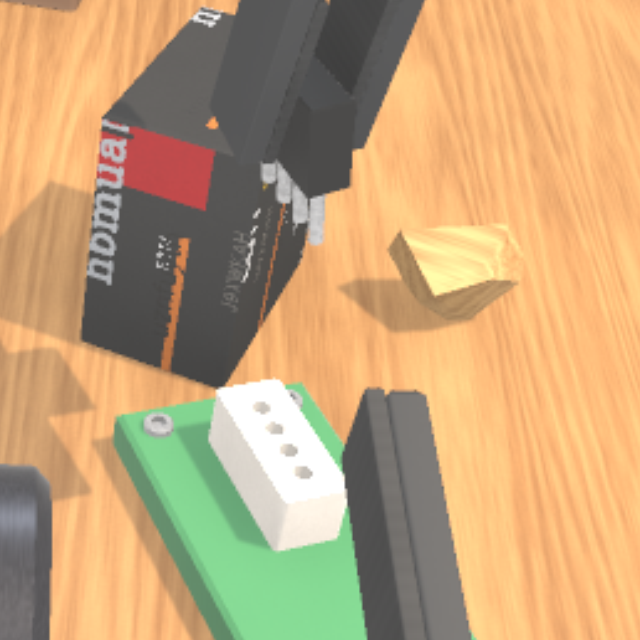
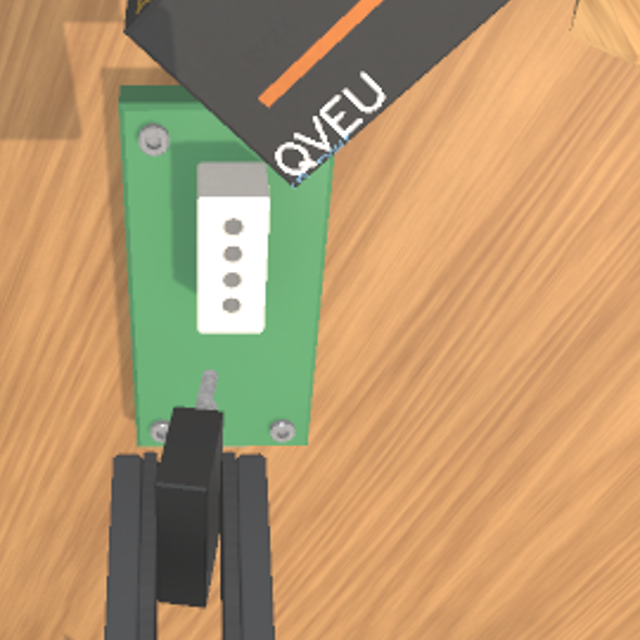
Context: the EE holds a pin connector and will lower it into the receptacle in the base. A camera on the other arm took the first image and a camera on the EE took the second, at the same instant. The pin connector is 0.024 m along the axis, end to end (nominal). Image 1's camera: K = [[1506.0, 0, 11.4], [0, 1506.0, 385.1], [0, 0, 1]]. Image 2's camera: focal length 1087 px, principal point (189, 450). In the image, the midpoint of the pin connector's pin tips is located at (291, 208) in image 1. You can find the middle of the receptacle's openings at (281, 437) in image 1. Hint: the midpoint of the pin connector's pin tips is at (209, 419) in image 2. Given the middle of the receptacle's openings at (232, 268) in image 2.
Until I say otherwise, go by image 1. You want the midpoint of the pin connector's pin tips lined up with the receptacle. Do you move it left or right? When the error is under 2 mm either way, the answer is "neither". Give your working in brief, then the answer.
Leading end at (291, 208), receptacle at (281, 437)
Gap along the axis ≈ 41.6 mm
Pushed straight in, it lands at (247, 427)
Its miss has a component of 36.2 px left
Scale that way ≈ 6.45 px/mm
Offset = 36.2 / 6.45 = 5.6 mm
Answer: Right
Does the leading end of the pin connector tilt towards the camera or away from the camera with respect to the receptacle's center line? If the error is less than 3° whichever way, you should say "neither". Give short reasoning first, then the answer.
Leading end at (291, 208)
10 mm back along its center line: (293, 150)
If it were straight, that would be at (304, 147)
The difference has a component of 3.4 px towards the camera
At about 3.91 px/mm, that's 3.4 / 3.91 = 0.9 mm
Its tail end leans asin(0.9 / 10) = 5° that way, so its leading end points away from the camera
Answer: Away
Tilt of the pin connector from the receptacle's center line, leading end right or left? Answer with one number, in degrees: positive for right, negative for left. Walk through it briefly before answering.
Leading end at (291, 208)
10 mm back along its center line: (293, 150)
If it were straight, that would be at (304, 147)
The difference has a component of 9.7 px left
At about 7.5 px/mm, that's 9.7 / 7.5 = 1.3 mm
Its tail end leans asin(1.3 / 10) = 7° that way, so its leading end points right
Answer: 7
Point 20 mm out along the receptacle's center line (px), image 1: (304, 339)
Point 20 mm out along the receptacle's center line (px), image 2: (236, 342)
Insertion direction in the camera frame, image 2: [0.00, -0.68, 0.73]
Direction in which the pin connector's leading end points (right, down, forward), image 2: [0.16, -0.68, 0.72]
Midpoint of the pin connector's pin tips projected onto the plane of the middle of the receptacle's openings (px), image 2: (206, 249)
